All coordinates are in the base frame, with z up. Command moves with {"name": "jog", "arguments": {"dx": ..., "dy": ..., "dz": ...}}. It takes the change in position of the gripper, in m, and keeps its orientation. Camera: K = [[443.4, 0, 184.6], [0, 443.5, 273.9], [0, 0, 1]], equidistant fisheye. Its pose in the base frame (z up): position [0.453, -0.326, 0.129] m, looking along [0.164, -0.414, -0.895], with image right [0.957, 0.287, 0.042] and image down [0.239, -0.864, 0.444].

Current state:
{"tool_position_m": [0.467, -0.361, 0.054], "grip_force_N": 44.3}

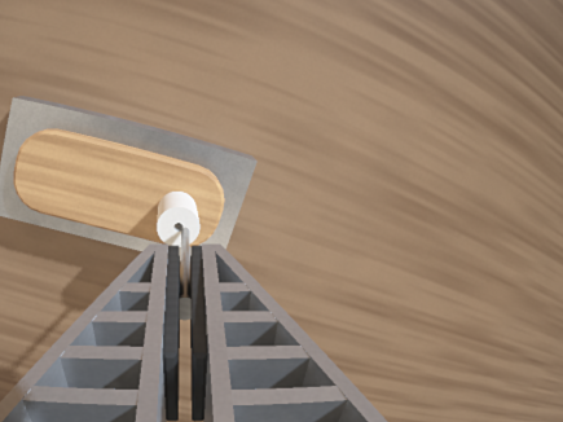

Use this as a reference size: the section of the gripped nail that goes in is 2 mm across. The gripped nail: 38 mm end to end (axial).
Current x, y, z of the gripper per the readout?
[0.467, -0.361, 0.054]
